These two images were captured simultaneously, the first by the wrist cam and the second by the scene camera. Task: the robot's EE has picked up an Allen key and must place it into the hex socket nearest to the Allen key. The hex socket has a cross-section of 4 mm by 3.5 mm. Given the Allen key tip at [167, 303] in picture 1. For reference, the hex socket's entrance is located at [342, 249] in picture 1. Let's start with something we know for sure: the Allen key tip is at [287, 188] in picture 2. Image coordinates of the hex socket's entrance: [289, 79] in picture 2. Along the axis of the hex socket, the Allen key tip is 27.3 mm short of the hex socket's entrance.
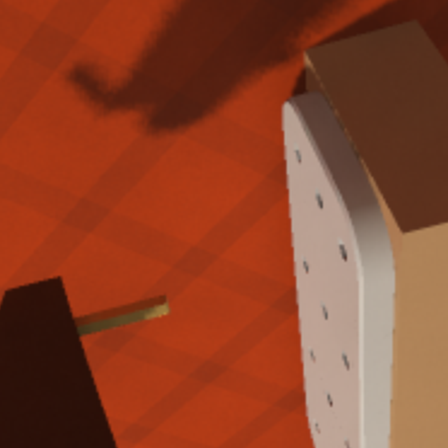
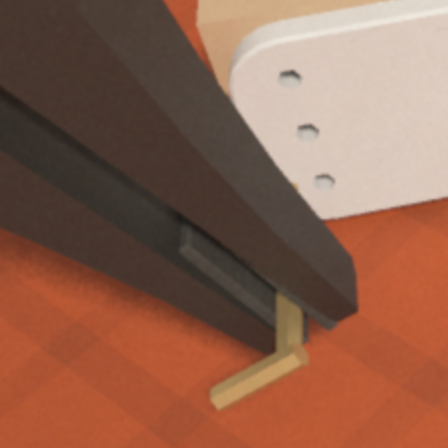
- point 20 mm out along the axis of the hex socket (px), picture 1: [212, 282]
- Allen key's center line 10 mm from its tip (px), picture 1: [103, 320]
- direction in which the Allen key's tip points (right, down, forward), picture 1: [0.96, -0.26, -0.08]
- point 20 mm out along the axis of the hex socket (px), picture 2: [290, 164]
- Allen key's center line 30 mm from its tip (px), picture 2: [289, 352]
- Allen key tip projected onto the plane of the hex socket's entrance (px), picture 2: [286, 69]
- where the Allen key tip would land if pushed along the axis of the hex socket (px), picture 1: [346, 258]
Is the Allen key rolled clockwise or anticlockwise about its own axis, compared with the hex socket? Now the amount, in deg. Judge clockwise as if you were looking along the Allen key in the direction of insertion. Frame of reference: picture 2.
anticlockwise, 24°
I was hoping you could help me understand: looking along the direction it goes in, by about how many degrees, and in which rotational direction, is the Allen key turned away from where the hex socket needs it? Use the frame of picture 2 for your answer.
24° counterclockwise
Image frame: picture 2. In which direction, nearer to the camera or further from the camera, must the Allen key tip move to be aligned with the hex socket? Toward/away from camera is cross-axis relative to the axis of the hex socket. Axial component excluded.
further
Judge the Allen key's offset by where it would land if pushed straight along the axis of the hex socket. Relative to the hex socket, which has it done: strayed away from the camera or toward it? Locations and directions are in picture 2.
toward
